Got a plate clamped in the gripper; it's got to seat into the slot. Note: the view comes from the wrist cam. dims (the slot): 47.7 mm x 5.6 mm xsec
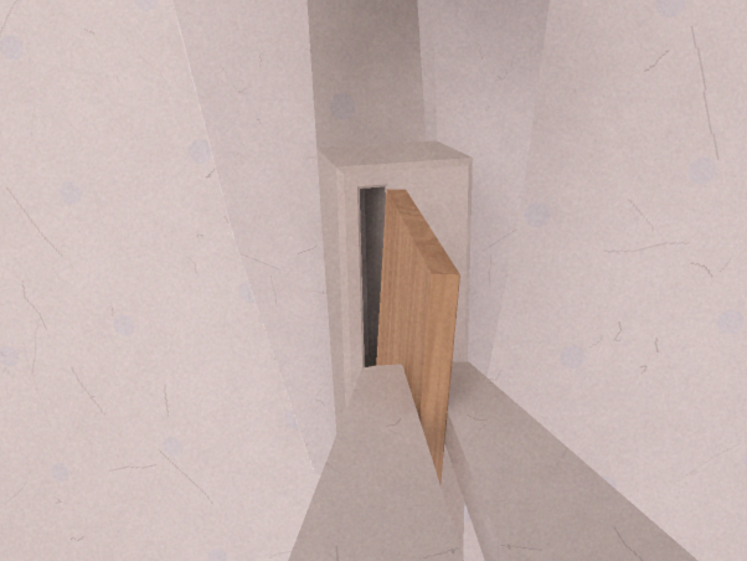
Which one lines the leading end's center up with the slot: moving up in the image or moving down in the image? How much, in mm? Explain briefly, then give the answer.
Leading end at [389, 300], slot at [375, 295]
Gap along the axis ≈ 12.2 mm
Pushed straight in, it lands at [375, 281]
Its miss has a component of 13.7 px up in the image
Scale that way ≈ 4.32 px/mm
Offset = 13.7 / 4.32 = 3.2 mm
Answer: down, 3.2 mm
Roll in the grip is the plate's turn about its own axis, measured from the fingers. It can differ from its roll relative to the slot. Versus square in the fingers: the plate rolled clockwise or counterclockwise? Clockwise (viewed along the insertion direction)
clockwise
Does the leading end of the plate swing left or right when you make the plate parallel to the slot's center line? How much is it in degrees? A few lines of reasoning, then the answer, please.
Leading end at [389, 300]
50 mm back along its center line: [427, 417]
If it were straight, that would be at [473, 413]
The difference has a component of 44.7 px left
At about 6.63 px/mm, that's 44.7 / 6.63 = 6.7 mm
Its rear end leans asin(6.7 / 50) = 8° that way, so its leading end points right
Answer: left, 8°
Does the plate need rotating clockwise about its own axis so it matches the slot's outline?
no
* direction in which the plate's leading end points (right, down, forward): [-0.07, -0.35, 0.94]
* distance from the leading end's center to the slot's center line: 3.2 mm
